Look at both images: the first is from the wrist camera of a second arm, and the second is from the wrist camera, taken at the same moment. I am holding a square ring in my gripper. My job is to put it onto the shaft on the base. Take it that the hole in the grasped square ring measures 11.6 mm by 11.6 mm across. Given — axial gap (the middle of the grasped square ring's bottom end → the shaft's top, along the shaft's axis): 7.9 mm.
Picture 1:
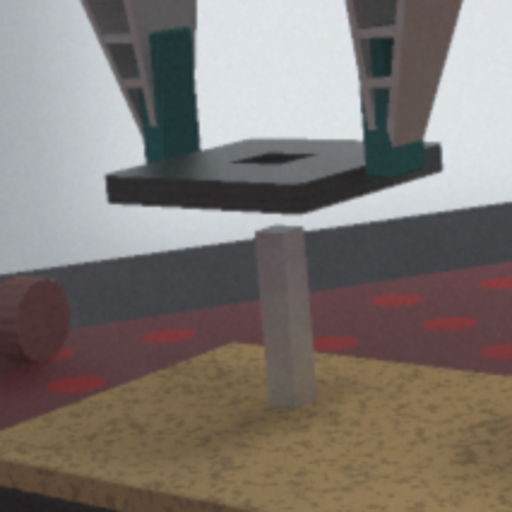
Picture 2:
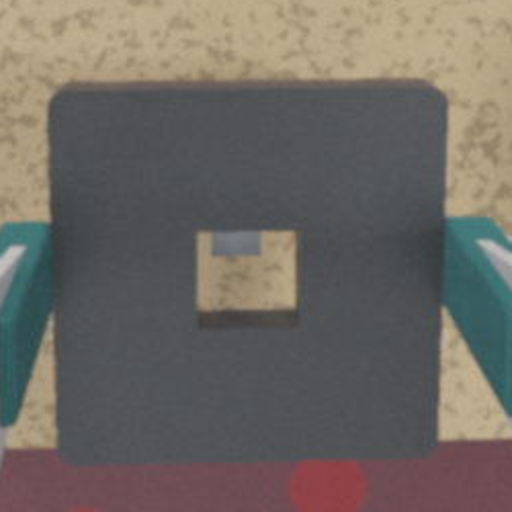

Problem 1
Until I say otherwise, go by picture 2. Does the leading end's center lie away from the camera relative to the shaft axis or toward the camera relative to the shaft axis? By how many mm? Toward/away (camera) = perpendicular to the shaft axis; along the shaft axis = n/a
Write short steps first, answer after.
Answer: Picture 2: leading end at (246, 263), shaft at (236, 232)
Picture 1: leading end at (276, 187), shaft at (278, 228)
Let g be the gap along the axis, d the offset away from picture 2's camera, and s the offset to the right in picture 2
s ≈ 0.8 mm
In picture 2 it looks 3.7 mm out along the axis: 0.35 g + 0.94 d - 0.01 s = 3.7
In picture 1 it looks 7.5 mm out along the axis: 0.98 g - 0.16 d - 0.1 s = 7.5
Solving: g = 7.9 mm, d = 1.0 mm
Answer: Away, 1.0 mm
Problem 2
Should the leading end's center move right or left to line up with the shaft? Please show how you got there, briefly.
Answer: Leading end at (246, 263), shaft at (236, 232)
Gap along the axis ≈ 7.9 mm
Pushed straight on, it lands at (243, 239)
Its miss has a component of 6.0 px right
Scale that way ≈ 7.91 px/mm
Offset = 6.0 / 7.91 = 0.8 mm
Answer: Left
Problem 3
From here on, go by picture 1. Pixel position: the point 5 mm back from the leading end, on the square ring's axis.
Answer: (273, 160)
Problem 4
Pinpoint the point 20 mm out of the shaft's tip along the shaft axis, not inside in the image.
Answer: (270, 120)
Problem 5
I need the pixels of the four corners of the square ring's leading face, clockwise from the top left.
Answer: (102, 204), (255, 163), (448, 170), (300, 216)
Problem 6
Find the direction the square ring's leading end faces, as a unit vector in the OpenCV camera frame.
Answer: [0.09, 0.99, 0.11]
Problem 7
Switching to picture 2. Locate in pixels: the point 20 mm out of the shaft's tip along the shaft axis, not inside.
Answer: (244, 298)
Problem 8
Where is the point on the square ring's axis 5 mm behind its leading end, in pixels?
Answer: (248, 279)
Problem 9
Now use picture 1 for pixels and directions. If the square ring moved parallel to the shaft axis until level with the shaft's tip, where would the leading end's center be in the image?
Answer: (279, 230)
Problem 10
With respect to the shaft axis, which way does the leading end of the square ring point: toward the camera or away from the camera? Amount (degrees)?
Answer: 0 degrees
